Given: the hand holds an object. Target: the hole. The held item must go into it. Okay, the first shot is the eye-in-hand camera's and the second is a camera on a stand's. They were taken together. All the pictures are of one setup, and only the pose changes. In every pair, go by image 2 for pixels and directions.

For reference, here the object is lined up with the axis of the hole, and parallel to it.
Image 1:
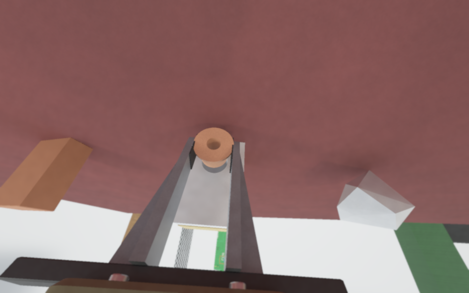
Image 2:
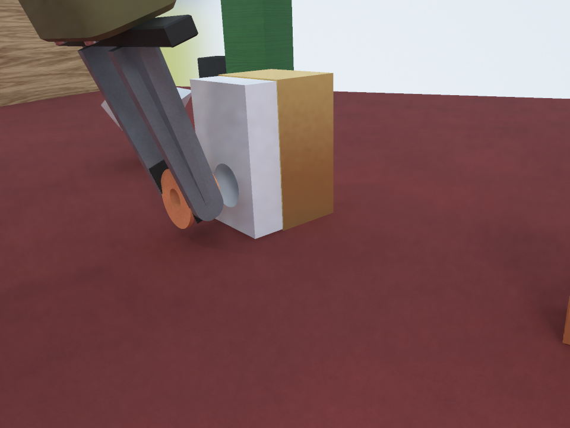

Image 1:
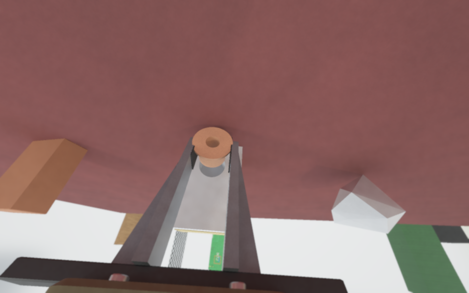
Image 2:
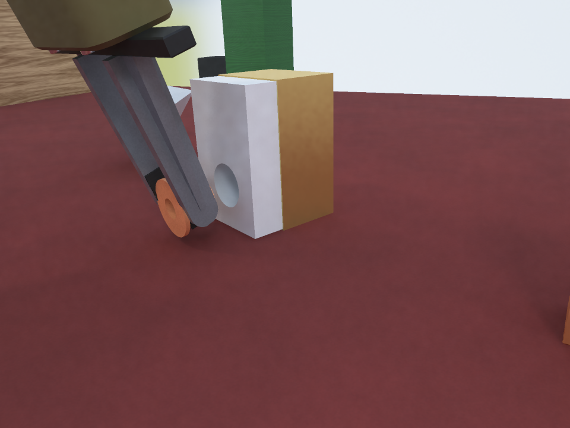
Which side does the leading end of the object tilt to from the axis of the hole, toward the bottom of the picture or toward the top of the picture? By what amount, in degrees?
5° up
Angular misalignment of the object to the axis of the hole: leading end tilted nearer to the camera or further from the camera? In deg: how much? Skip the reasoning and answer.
3° nearer
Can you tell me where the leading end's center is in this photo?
[204, 195]

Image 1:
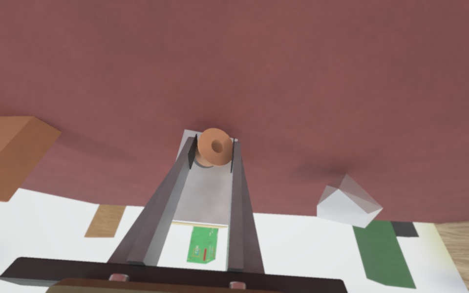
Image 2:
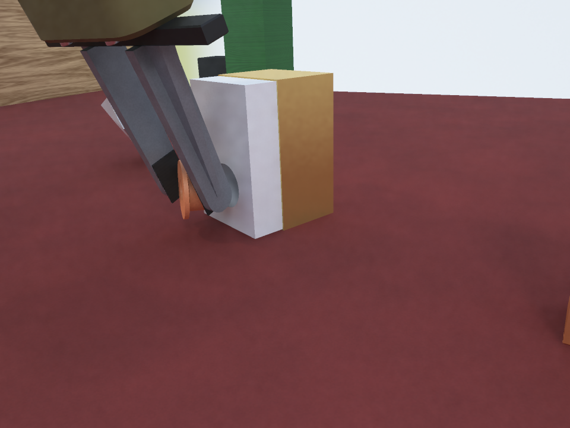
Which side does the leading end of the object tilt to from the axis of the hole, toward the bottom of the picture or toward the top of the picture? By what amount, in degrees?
11° down
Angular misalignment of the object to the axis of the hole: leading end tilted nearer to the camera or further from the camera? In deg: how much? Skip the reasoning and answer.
19° nearer
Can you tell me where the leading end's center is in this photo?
[218, 187]

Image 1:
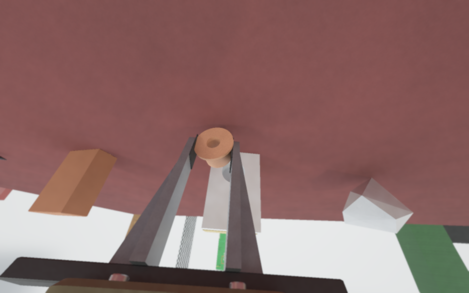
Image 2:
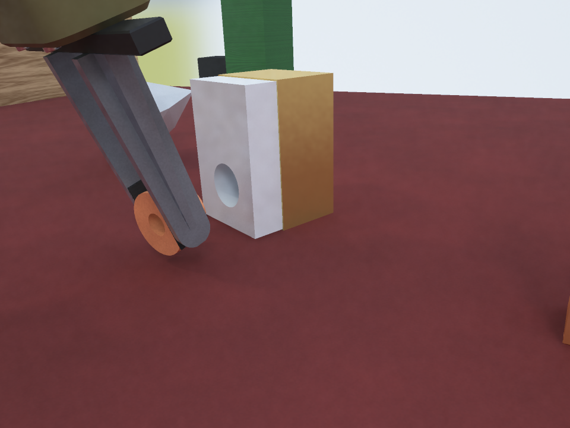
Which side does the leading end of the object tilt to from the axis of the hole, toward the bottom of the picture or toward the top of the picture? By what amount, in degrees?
10° up
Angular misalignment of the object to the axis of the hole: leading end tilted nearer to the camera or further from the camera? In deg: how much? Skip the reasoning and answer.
11° further
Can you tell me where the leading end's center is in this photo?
[189, 207]

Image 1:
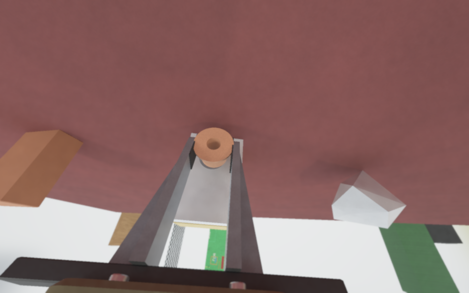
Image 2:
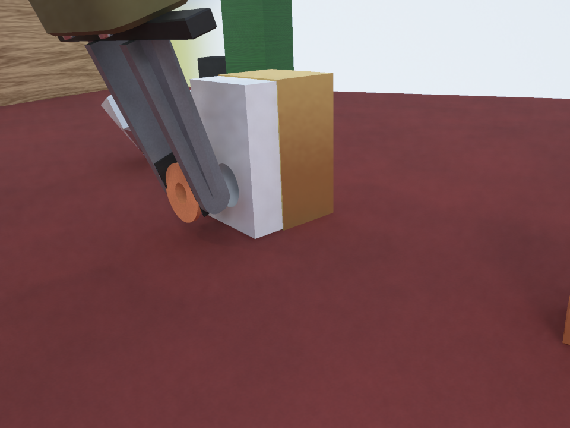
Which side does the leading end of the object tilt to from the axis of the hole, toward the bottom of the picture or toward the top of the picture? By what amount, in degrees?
1° up
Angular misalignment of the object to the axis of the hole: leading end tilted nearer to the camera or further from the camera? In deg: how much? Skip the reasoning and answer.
3° further
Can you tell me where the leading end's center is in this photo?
[213, 184]

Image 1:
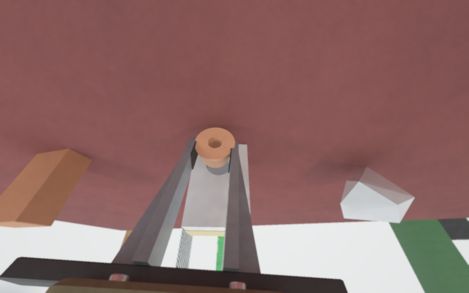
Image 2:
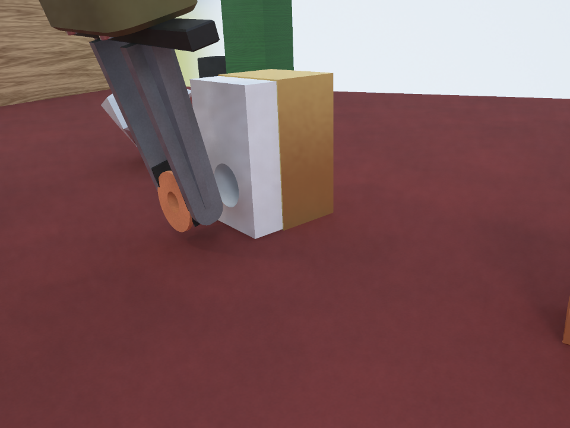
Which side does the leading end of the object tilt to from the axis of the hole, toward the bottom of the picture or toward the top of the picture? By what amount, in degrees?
2° up
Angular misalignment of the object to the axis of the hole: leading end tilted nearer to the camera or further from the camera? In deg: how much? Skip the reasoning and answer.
2° further
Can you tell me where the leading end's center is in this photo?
[206, 191]
